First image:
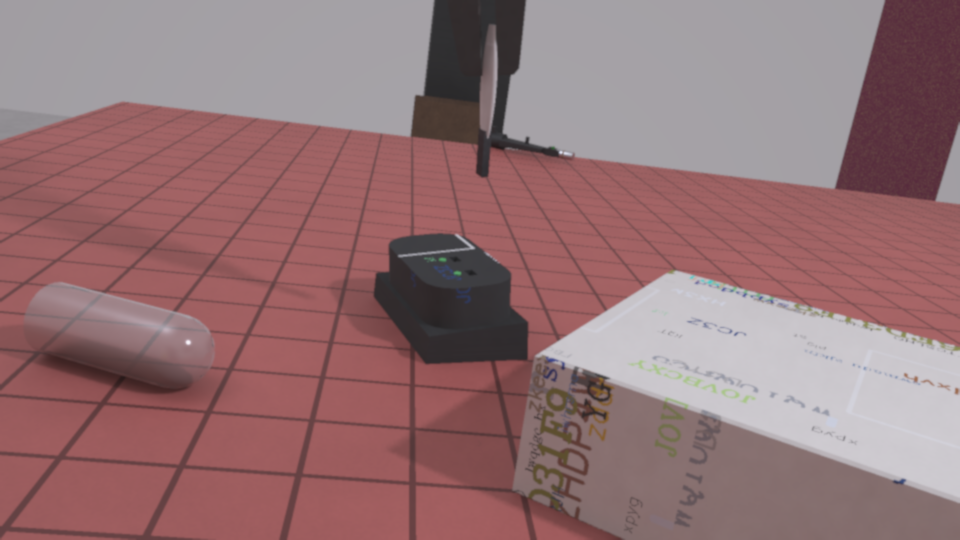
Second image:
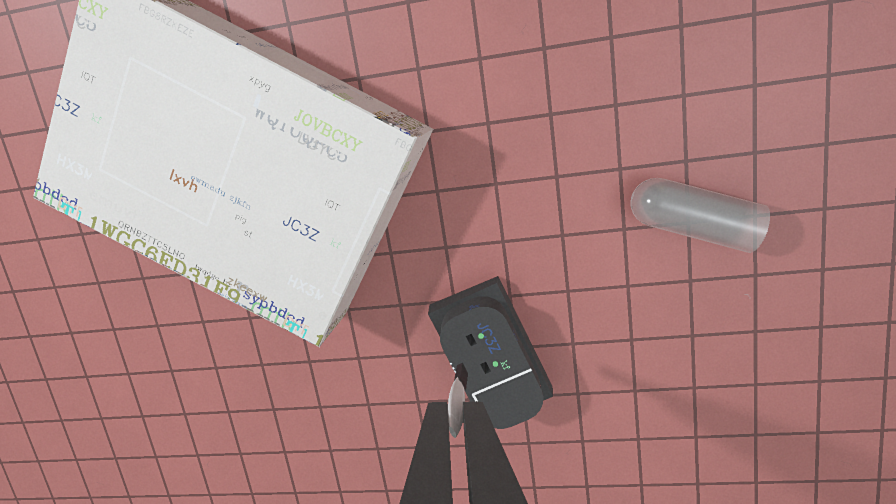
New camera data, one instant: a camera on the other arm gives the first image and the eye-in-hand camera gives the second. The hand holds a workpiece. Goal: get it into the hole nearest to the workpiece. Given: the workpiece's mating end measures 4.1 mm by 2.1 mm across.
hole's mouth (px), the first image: (470, 272)
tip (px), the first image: (482, 175)
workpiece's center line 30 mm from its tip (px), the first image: (490, 61)
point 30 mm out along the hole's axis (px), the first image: (473, 168)
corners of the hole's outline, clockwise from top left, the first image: (463, 270), (471, 269), (477, 274), (469, 275)
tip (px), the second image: (462, 368)
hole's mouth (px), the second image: (471, 340)
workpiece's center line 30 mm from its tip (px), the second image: (455, 414)
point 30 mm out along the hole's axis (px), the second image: (470, 376)
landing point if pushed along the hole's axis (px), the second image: (464, 334)
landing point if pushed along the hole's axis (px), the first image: (479, 275)
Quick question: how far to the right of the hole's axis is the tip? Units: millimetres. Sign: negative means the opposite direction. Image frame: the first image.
+2.5
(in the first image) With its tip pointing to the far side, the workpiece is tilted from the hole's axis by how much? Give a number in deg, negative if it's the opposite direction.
+2
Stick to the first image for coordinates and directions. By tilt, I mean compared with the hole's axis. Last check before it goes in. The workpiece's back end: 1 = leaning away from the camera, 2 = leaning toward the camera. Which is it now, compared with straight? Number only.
2
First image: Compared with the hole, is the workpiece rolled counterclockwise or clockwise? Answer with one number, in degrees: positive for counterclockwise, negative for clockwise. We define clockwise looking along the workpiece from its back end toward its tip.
0
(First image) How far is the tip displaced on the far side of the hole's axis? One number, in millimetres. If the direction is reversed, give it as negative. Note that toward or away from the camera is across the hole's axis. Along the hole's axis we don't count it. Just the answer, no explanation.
-2.2
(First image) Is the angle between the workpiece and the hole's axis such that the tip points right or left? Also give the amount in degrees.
left, 2 degrees
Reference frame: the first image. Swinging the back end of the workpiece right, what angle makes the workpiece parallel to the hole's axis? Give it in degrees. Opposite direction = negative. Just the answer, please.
-2
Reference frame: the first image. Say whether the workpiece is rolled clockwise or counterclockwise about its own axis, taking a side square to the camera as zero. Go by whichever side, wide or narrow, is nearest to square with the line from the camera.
counterclockwise
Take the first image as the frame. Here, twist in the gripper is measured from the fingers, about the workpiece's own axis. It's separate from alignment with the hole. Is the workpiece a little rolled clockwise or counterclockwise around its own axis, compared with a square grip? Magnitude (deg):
counterclockwise, 26 degrees
